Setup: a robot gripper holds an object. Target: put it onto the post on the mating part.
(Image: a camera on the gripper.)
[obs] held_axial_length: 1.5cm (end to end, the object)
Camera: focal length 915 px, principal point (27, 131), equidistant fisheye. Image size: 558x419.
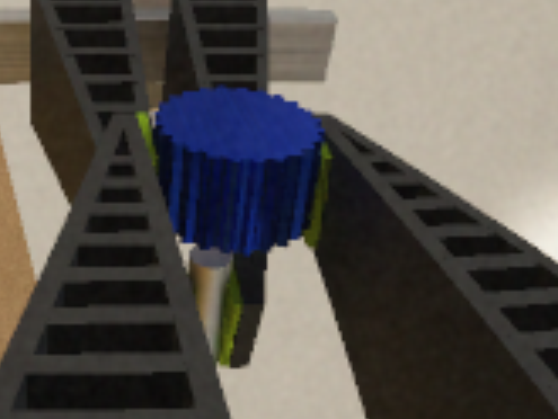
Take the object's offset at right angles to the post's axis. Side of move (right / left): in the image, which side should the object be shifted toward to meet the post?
Left
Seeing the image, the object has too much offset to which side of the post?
The right
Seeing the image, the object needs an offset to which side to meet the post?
The left
